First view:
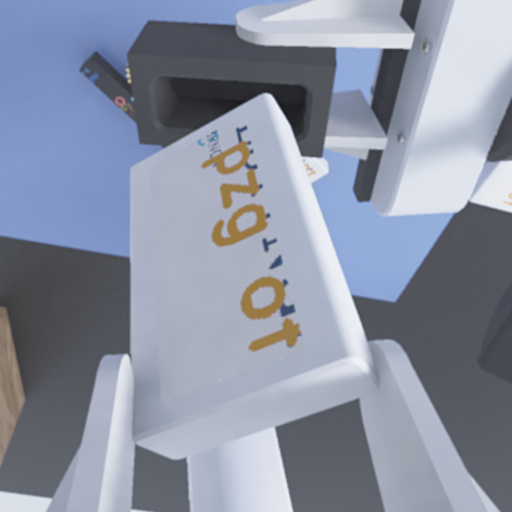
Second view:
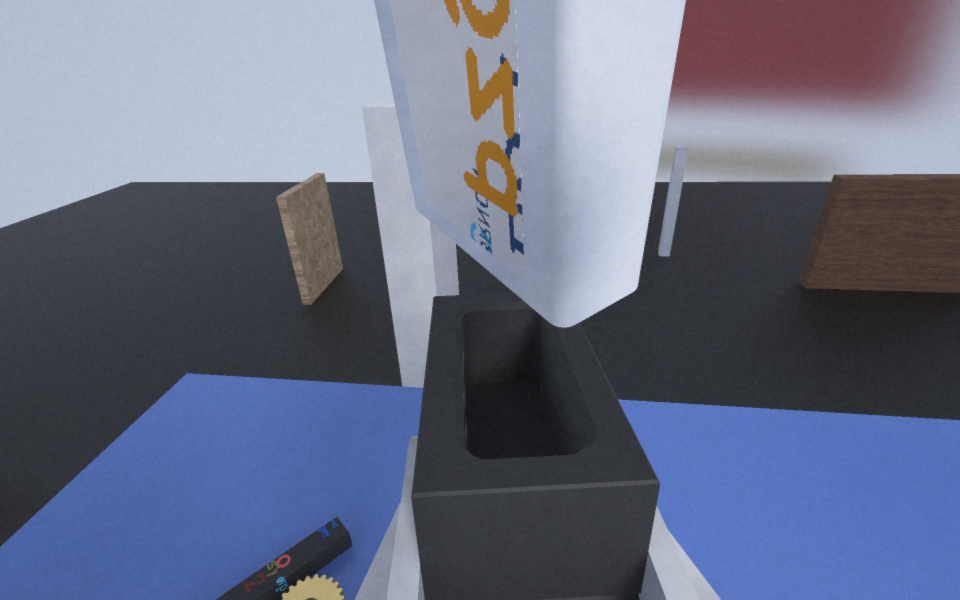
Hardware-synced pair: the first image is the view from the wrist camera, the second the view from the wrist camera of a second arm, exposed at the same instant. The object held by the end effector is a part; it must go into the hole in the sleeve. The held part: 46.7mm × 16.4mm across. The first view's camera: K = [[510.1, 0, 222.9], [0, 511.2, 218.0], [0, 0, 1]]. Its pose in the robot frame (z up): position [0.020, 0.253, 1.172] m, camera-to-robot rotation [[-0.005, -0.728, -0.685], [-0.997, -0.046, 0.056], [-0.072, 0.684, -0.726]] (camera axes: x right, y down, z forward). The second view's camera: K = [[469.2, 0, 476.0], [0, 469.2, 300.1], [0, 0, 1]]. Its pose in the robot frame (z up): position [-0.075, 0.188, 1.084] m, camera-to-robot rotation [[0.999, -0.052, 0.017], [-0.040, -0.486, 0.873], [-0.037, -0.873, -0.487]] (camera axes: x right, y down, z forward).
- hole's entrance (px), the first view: (229, 109)
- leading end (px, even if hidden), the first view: (208, 148)
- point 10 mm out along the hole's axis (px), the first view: (224, 126)
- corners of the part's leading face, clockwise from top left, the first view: (130, 168), (266, 92), (288, 129), (159, 196)
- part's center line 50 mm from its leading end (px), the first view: (233, 289)
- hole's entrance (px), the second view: (511, 359)
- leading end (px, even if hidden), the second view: (510, 243)
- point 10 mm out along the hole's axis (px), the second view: (511, 313)
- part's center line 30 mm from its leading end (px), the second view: (500, 62)
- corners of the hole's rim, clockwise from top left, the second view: (461, 306), (539, 302), (593, 446), (464, 453)
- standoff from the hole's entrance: 22.7 mm
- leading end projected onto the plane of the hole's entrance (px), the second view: (511, 351)
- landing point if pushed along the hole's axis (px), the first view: (220, 108)
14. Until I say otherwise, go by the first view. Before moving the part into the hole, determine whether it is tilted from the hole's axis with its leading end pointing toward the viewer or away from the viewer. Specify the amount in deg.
0°
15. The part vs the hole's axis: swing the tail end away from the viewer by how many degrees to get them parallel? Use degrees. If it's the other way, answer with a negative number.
0
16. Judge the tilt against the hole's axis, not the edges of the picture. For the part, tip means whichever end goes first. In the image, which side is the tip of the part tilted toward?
Left
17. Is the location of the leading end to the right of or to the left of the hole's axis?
left
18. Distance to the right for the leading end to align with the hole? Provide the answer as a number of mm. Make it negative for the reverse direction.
2.9
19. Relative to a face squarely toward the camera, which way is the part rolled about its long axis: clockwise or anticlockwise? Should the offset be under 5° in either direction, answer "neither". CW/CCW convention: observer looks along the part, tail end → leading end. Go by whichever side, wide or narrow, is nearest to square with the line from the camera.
anticlockwise
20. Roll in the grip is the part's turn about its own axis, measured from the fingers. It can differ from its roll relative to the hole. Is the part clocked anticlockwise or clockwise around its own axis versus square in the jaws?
anticlockwise
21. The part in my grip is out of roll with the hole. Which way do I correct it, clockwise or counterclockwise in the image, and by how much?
Clockwise, by 30°.
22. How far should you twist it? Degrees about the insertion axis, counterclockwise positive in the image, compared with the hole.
-30
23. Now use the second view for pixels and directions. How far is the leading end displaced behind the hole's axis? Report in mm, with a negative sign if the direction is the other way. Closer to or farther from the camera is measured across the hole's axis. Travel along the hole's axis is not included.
2.9
